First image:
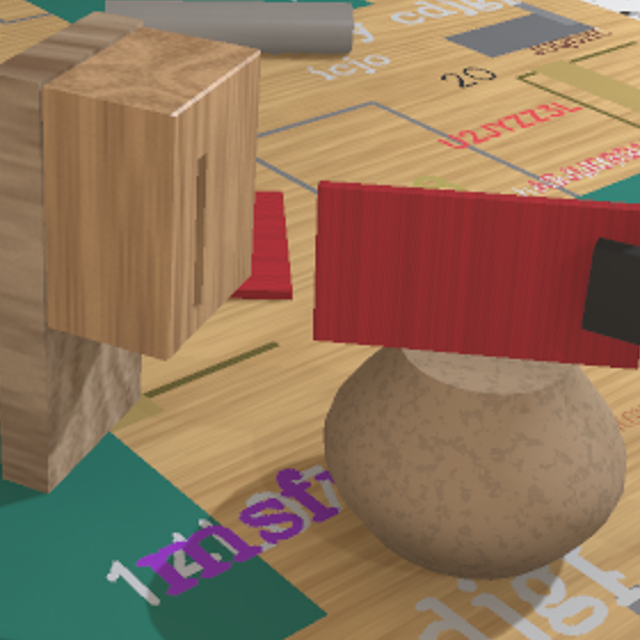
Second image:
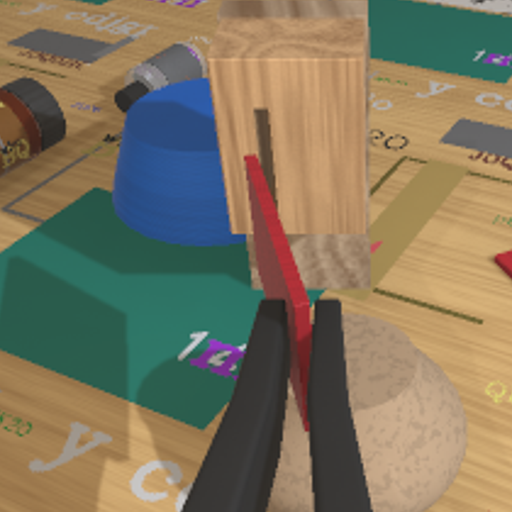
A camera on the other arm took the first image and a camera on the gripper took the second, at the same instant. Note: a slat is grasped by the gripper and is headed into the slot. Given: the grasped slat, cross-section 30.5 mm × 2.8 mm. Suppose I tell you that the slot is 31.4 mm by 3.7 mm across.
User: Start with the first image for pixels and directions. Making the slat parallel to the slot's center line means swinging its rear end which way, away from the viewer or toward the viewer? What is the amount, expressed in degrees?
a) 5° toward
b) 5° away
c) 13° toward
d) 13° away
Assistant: c
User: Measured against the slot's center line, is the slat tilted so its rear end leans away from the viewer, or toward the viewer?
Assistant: Away
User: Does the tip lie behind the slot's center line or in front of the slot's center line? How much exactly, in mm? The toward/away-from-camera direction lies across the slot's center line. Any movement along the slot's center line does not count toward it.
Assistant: In front, 0.2 mm
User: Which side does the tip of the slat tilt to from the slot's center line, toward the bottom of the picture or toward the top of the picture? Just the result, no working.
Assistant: Down
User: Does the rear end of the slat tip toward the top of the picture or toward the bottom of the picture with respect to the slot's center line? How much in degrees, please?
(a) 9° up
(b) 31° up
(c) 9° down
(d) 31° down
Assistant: a
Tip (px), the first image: [315, 262]
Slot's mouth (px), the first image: [200, 234]
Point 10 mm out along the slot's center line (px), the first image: [249, 247]
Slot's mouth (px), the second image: [266, 167]
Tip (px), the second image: [256, 214]
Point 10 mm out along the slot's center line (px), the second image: [262, 187]
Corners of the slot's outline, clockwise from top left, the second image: [253, 108], [268, 108], [279, 219], [265, 219]
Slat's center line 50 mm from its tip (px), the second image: [299, 348]
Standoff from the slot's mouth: 22.8 mm
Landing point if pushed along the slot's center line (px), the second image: [266, 165]
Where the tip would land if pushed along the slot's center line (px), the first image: [200, 233]
